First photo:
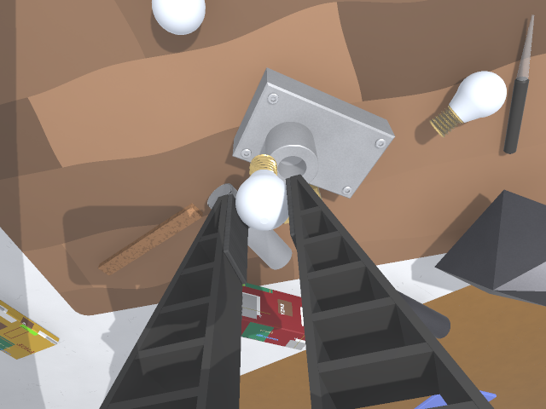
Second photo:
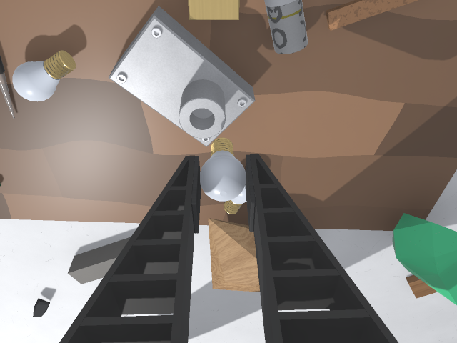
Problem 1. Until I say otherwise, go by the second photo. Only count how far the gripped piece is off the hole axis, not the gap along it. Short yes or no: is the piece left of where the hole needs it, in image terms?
No
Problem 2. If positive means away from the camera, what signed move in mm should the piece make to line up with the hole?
-11.0 mm
